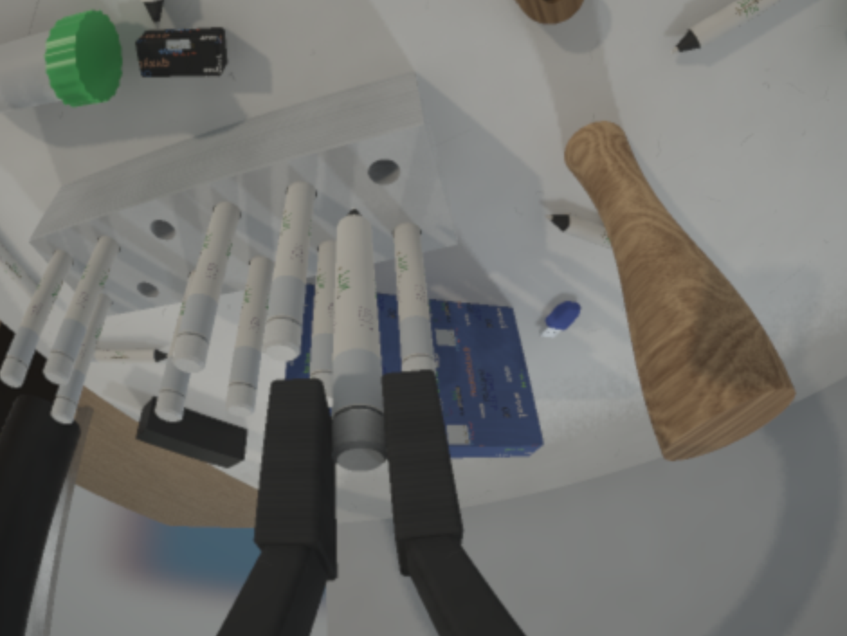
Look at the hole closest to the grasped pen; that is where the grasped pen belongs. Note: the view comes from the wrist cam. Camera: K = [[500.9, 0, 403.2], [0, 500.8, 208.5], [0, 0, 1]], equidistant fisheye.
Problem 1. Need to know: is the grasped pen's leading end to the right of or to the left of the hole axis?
left

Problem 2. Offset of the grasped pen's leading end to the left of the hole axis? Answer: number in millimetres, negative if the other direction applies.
10

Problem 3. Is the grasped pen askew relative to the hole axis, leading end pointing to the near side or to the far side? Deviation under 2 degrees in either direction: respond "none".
far side

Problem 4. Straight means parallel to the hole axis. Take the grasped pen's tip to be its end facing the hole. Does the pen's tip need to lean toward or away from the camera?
It needs to lean toward the camera.
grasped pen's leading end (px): (354, 208)
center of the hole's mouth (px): (384, 172)
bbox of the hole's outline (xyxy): [367, 159, 400, 184]
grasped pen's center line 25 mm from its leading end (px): (354, 252)
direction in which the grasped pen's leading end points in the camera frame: [-0.09, -0.50, 0.86]
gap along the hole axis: 20 mm
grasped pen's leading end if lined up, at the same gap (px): (385, 209)
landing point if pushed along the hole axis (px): (355, 170)
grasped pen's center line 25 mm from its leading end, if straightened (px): (352, 266)
